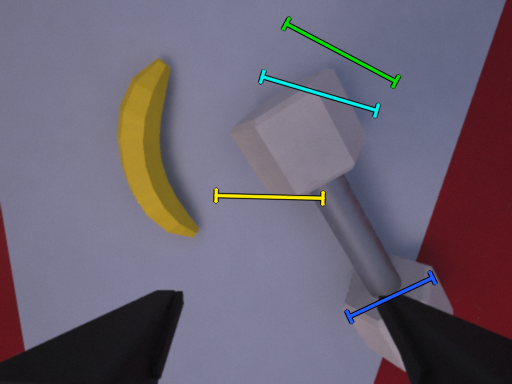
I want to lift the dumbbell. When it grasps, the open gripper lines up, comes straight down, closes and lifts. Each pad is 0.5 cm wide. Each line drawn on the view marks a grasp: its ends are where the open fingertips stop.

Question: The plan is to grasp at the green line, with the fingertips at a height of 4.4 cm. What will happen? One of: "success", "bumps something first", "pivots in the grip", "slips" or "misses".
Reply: misses
